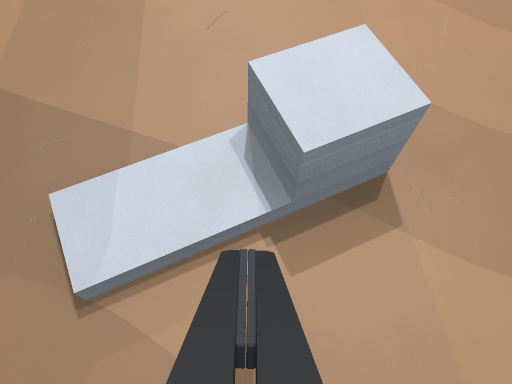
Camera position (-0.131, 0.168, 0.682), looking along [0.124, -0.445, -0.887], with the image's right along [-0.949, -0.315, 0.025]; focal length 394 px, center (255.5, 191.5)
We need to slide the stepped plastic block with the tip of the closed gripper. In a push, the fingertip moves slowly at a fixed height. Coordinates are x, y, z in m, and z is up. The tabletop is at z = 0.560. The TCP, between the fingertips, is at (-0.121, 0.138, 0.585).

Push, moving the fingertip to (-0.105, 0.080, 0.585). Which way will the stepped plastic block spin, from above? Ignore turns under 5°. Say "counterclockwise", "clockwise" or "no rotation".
clockwise

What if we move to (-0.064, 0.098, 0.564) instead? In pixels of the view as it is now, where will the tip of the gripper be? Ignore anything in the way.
(135, 127)
